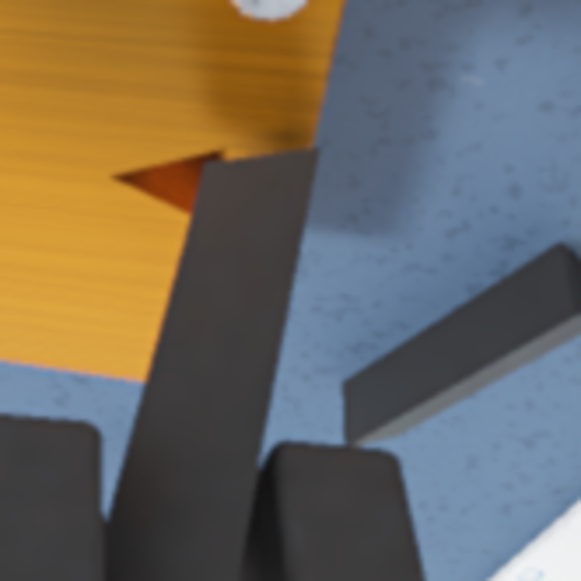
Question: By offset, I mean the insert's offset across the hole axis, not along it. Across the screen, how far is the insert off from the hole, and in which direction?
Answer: 7.6 mm to the right
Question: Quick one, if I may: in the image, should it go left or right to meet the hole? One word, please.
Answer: left
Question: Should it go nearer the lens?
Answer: No
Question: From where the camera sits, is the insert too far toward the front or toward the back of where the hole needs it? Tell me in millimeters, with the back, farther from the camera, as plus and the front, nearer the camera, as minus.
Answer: -5.6 mm
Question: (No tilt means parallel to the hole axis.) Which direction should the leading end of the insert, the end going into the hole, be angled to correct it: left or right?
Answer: left
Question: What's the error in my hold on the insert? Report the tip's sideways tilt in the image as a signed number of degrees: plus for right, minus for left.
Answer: 9°
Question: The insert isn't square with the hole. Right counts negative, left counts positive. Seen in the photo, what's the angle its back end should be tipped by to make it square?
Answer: -9°
